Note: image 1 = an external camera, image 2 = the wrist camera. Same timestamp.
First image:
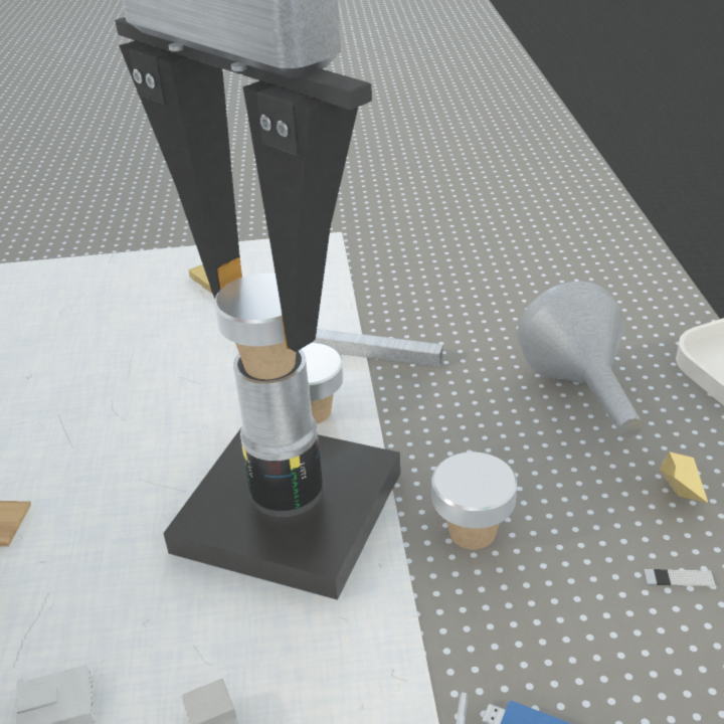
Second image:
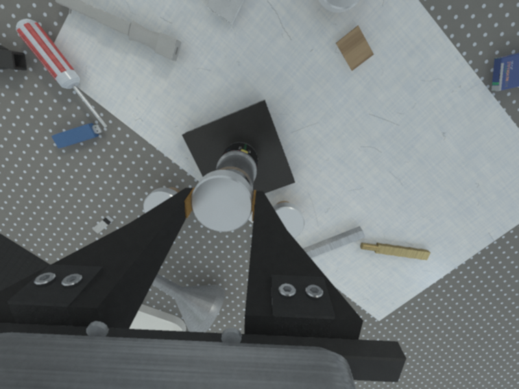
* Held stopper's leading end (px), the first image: [269, 364]
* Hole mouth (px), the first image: [269, 361]
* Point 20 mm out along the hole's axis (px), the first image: [264, 321]
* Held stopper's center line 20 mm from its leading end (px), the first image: [264, 324]
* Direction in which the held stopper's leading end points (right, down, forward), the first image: [0.04, 0.81, 0.59]
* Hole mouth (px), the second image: [231, 187]
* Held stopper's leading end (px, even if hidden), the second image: [228, 185]
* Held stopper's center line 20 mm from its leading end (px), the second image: [224, 196]
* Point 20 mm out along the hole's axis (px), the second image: [227, 198]
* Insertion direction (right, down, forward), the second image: [0.02, -0.38, 0.92]
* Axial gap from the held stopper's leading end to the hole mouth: 0.0002 m
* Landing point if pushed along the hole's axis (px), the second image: [228, 185]
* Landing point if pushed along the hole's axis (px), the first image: [269, 364]
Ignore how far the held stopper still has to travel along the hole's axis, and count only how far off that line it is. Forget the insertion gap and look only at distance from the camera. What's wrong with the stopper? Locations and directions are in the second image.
Too close to the camera.
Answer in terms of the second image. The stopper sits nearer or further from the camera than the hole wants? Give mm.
Nearer, 0.8 mm.
